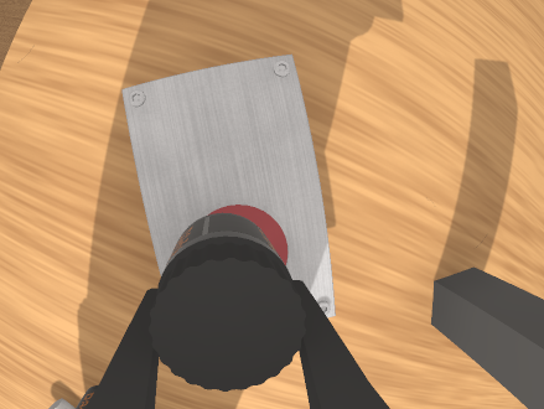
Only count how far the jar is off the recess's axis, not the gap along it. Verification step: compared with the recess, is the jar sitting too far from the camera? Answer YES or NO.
YES
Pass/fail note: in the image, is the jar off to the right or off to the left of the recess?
Off to the left
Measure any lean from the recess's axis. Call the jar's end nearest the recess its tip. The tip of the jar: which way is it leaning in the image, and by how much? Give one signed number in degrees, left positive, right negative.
2°
